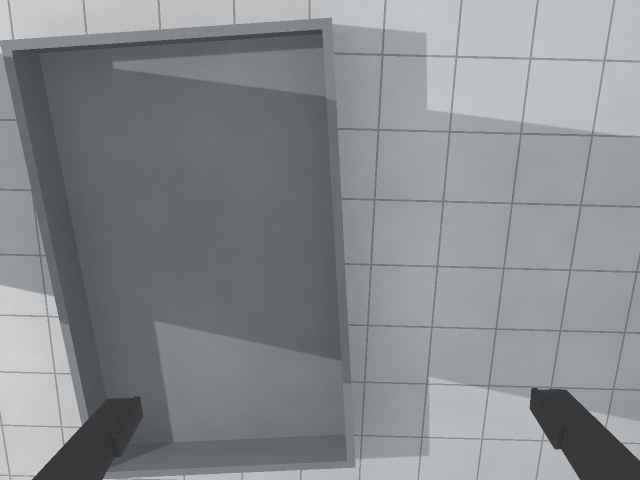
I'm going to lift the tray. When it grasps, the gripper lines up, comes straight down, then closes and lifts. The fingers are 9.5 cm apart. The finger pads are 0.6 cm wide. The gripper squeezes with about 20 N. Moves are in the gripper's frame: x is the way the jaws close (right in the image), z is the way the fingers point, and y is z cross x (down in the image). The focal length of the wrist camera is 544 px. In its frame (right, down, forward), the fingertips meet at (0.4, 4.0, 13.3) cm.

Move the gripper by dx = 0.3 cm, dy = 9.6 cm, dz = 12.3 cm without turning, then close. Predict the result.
It's held firmly, and lifts cleanly.

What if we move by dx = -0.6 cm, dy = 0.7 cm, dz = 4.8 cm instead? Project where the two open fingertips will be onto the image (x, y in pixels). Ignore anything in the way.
(174, 341) and (459, 335)
